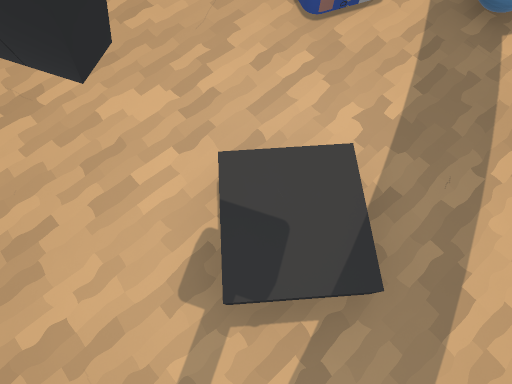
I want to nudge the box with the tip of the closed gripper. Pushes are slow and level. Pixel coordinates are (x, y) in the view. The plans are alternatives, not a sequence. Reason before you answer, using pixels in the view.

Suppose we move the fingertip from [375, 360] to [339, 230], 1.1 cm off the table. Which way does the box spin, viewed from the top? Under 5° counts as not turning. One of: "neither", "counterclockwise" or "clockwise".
Center of mass: [291, 221]
Looking along the push, its line passes 2.5 cm right of the center of mass.
Pushing on the right turns it counterclockwise.
Answer: counterclockwise

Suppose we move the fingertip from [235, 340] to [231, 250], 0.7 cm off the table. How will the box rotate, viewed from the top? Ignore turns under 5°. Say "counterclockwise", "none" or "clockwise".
Center of mass: [291, 221]
Looking along the push, its line passes 3.4 cm left of the center of mass.
Pushing on the left turns it clockwise.
Answer: clockwise

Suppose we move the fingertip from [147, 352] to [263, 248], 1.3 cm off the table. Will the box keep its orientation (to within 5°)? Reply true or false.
Center of mass: [291, 221]
Looking along the push, its line passes 0.1 cm right of the center of mass.
The fingertip meets that side 38° from head-on, so it slides along it, and the force ends up right of the center of mass.
That turns it counterclockwise.
Answer: false

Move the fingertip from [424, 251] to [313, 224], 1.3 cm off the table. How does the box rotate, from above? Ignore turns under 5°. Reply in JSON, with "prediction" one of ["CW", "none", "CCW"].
Center of mass: [291, 221]
Looking along the push, its line passes 0.1 cm right of the center of mass.
That leaves almost no lever to turn it.
Answer: {"prediction": "none"}
